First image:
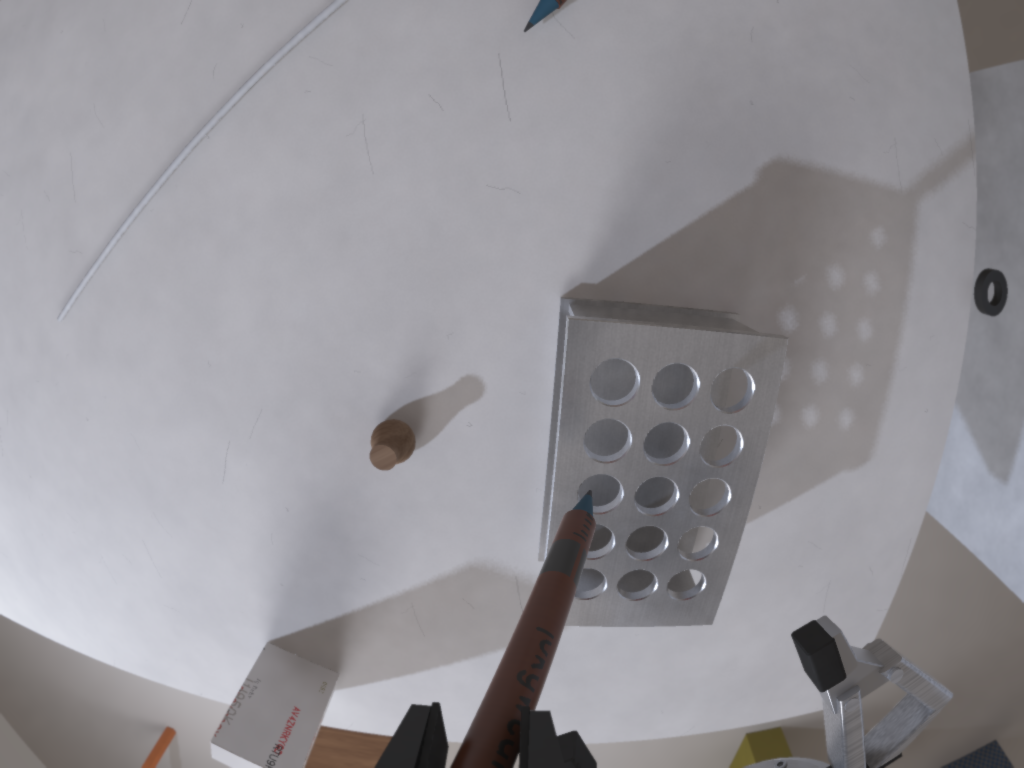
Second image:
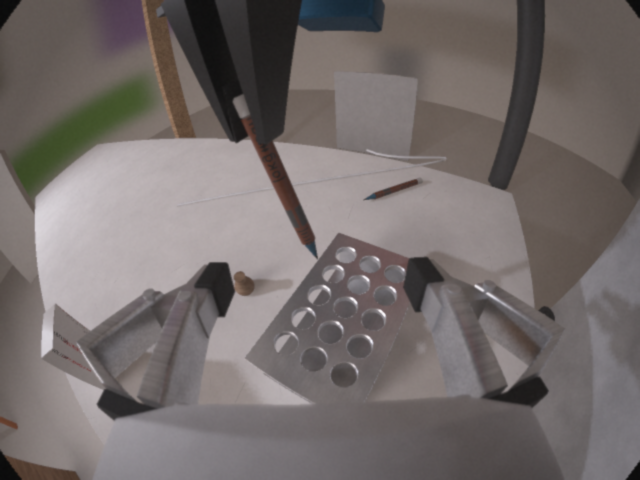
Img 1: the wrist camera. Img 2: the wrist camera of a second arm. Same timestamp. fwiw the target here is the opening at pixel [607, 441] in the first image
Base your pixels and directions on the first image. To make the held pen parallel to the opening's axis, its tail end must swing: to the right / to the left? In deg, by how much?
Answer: Right, 15 degrees
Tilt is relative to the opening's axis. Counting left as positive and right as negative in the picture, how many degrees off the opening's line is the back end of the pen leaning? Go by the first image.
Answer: 15°
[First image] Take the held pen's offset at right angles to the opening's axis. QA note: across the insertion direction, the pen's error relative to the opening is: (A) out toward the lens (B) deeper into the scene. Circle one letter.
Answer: B
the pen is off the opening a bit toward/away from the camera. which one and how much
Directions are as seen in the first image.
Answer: away, 5 mm
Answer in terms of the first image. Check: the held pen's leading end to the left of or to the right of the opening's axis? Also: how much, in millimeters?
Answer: Left, 9 mm
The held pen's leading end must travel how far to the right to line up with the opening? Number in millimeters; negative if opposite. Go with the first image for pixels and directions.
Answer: 9
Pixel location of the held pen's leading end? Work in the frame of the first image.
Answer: [590, 491]
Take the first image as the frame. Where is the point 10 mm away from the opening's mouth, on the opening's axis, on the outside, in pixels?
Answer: [611, 454]
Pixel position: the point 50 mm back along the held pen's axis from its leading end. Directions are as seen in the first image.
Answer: [549, 604]
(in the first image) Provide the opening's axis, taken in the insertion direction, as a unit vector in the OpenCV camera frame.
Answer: [0.05, -0.30, 0.95]
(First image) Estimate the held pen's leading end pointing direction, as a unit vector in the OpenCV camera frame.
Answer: [0.30, -0.32, 0.90]
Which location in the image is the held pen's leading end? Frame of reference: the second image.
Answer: [317, 259]
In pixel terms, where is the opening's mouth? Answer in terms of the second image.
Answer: [333, 273]
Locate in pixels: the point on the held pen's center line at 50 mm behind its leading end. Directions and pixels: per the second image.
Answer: [287, 196]
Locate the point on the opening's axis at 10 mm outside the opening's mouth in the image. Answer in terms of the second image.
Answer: [332, 265]
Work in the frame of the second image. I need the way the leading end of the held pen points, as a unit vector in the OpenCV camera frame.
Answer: [0.30, 0.72, 0.63]
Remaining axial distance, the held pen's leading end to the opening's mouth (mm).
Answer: 21 mm
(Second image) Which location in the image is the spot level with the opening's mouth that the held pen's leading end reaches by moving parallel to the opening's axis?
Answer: [319, 277]
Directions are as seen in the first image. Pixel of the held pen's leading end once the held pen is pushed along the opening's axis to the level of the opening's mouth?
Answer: [584, 460]
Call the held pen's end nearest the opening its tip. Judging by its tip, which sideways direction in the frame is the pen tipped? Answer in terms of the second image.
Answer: Right
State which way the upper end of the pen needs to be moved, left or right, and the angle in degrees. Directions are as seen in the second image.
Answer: Right, 14 degrees
